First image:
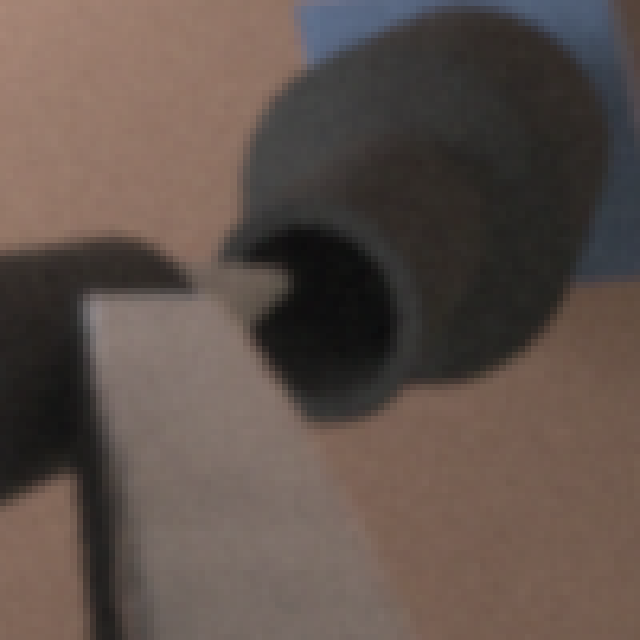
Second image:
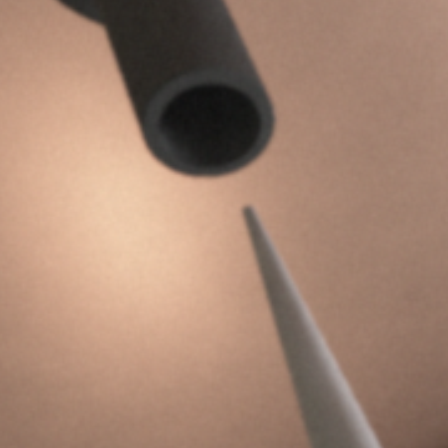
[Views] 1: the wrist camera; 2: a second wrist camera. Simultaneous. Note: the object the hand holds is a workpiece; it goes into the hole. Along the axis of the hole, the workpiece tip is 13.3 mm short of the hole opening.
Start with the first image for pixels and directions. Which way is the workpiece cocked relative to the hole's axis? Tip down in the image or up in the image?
down
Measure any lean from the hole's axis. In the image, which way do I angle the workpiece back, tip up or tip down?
Tip up
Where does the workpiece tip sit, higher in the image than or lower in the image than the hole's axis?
higher
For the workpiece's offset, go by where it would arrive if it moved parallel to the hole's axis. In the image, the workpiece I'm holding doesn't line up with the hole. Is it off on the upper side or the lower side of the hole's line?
upper
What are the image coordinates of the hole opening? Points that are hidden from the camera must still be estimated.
(313, 310)
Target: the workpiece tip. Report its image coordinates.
(276, 282)
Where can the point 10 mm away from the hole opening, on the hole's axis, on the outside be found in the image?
(291, 334)
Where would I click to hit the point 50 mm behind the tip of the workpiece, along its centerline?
(110, 335)
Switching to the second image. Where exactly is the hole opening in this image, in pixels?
(211, 128)
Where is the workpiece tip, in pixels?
(247, 209)
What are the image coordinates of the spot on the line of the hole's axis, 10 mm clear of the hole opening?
(229, 172)
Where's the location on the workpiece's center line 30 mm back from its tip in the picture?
(314, 373)
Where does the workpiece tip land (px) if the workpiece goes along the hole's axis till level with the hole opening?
(224, 151)
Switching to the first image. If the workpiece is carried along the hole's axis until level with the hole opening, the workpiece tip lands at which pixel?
(306, 254)
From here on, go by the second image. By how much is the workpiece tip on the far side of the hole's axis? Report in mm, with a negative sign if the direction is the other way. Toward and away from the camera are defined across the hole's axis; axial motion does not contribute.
+5.1
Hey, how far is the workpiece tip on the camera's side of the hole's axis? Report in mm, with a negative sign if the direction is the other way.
-5.1
